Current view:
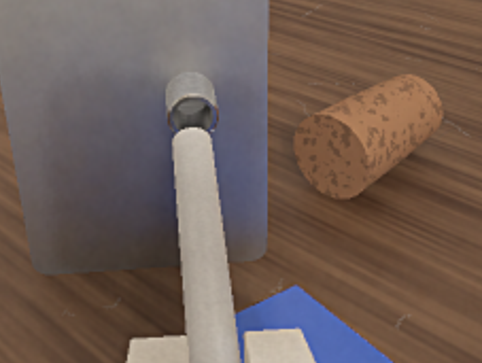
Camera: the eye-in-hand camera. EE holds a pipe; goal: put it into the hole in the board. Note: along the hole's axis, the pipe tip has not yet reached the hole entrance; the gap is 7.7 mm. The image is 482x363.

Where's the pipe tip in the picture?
(191, 142)
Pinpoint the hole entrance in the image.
(193, 117)
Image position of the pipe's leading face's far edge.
(194, 157)
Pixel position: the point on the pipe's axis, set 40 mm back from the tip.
(208, 302)
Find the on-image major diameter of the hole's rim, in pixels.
40 px
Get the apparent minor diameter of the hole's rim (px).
35 px
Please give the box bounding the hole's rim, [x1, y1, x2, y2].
[173, 99, 213, 135]
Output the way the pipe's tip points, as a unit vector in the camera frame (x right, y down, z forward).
[-0.04, -0.65, 0.76]
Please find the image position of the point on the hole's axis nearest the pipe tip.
(195, 135)
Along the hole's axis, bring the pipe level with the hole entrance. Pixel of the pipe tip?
(189, 124)
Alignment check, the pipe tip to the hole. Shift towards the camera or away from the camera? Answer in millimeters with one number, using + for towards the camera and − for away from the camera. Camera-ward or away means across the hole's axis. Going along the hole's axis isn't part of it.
+2
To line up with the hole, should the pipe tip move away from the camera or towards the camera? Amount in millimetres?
towards, 2 mm
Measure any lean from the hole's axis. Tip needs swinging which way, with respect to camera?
Away from the camera.
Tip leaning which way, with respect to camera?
Toward the camera.
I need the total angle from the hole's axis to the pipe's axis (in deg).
11 deg
